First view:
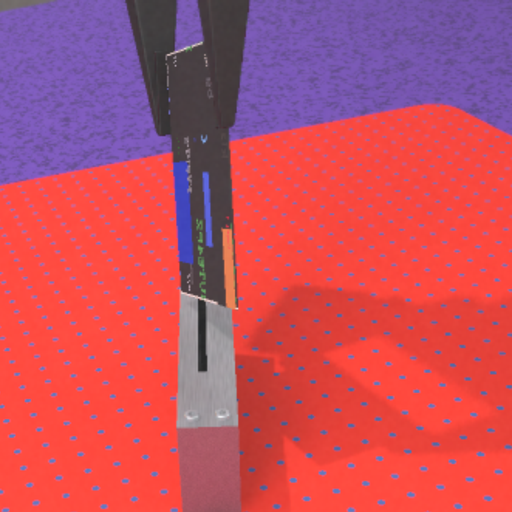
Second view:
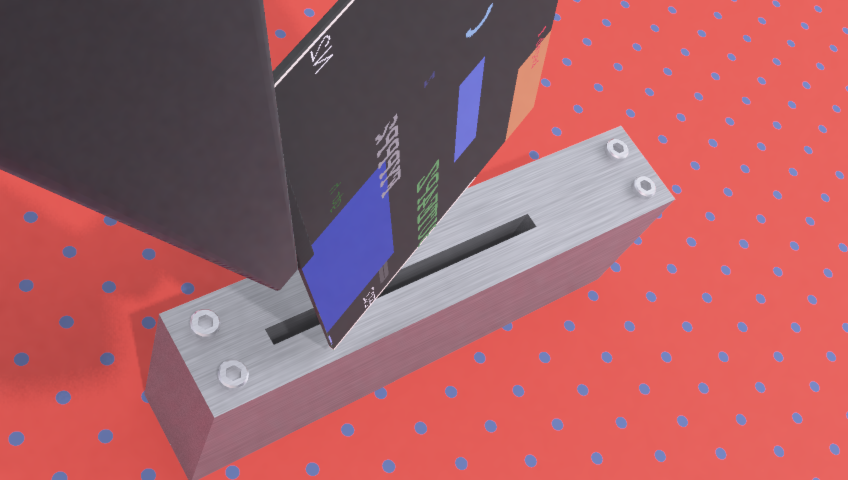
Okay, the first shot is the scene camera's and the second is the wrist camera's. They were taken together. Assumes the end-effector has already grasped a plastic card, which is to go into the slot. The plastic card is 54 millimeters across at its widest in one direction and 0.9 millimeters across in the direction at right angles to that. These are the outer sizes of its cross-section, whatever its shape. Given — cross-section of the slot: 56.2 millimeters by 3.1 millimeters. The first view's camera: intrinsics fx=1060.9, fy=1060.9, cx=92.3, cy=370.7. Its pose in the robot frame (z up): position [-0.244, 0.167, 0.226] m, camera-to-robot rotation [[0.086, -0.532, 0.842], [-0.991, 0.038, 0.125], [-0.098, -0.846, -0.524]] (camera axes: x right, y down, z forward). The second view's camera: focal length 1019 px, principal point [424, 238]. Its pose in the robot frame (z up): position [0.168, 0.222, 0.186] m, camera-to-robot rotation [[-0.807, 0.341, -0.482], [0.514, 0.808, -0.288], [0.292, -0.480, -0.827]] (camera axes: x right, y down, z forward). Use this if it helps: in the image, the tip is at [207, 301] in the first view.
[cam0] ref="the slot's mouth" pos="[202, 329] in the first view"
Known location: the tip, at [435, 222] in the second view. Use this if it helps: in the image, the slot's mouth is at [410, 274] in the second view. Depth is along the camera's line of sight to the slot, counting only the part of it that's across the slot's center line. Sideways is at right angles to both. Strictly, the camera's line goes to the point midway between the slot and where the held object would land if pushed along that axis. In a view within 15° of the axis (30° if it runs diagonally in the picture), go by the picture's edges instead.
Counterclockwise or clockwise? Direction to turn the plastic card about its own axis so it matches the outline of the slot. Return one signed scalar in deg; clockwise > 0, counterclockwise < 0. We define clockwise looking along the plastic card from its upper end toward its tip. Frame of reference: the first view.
21
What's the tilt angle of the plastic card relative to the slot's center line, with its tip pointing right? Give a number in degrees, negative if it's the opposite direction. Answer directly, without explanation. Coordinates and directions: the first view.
1
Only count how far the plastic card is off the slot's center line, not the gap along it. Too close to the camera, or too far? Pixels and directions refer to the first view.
Too close.
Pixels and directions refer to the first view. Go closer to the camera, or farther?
Farther.
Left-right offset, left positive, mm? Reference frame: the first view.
-2.4 mm
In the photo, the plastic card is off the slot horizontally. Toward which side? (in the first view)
The right side
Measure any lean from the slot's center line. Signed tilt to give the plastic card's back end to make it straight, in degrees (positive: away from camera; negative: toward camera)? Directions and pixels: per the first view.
-20°
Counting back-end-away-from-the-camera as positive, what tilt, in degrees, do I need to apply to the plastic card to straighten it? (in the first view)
-20 degrees
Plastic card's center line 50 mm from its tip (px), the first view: [199, 155]
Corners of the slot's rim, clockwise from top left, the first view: [197, 293], [205, 292], [207, 371], [197, 371]
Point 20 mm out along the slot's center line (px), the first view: [199, 279]
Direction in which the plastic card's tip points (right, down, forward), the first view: [0.08, 0.98, 0.20]
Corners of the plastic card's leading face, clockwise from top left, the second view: [524, 110], [528, 113], [339, 343], [335, 340]
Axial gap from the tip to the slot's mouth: 12.7 mm
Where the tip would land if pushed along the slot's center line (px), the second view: [413, 258]
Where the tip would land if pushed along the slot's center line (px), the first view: [209, 332]
